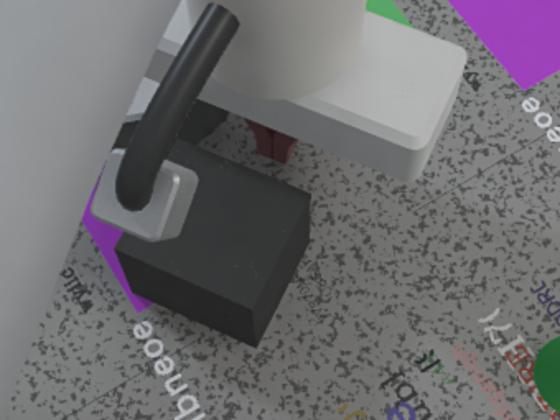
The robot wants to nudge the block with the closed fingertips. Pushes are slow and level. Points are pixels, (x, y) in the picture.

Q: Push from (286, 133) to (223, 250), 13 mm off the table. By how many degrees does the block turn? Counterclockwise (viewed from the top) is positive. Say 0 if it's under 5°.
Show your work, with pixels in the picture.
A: In the picture, it goes mostly down.
The center of mass is at (217, 245). Projected to the push's height, it's at (219, 257).
The push's line passes through the center of mass.
Pushing down, through the center of mass, slides it with almost no turn.
Answer: 0
